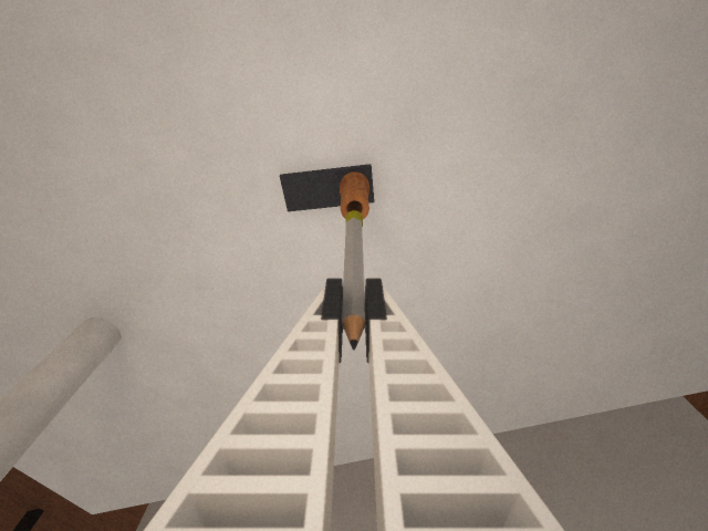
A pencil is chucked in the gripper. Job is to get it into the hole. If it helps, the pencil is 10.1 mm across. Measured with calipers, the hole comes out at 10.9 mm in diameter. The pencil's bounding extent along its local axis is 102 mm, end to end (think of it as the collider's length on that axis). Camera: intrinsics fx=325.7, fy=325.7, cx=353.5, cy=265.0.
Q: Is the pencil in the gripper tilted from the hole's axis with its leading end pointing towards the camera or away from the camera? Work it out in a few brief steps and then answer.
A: Leading end at [354, 217]
50 mm back along its center line: [354, 264]
If it were straight, that would be at [354, 258]
The difference has a component of 5.8 px away from the camera
At about 1.83 px/mm, that's 5.8 / 1.83 = 3.2 mm
Its tail end leans asin(3.2 / 50) = 4° that way, so its leading end points towards the camera
Answer: towards

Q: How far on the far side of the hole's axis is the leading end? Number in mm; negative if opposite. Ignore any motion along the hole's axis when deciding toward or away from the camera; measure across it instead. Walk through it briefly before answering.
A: Leading end at [354, 217], hole at [354, 208]
Gap along the axis ≈ 28.6 mm
Pushed straight in, it lands at [354, 201]
Its miss has a component of 7.4 px towards the camera
Scale that way ≈ 1.4 px/mm
Offset = 7.4 / 1.4 = 5.3 mm
Answer: -5.3

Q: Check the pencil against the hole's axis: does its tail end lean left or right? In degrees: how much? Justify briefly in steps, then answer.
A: Leading end at [354, 217]
50 mm back along its center line: [354, 264]
If it were straight, that would be at [354, 258]
The difference has a component of 0.2 px left
At about 2.11 px/mm, that's 0.2 / 2.11 = 0.1 mm
Its tail end leans asin(0.1 / 50) = 0° that way
Answer: 0 deg

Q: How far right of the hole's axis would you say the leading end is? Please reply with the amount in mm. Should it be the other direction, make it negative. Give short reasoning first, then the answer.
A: Leading end at [354, 217], hole at [354, 208]
Gap along the axis ≈ 28.6 mm
Pushed straight in, it lands at [354, 201]
Its miss has a component of 0.5 px left
Scale that way ≈ 1.47 px/mm
Offset = 0.5 / 1.47 = 0.3 mm
Answer: -0.3
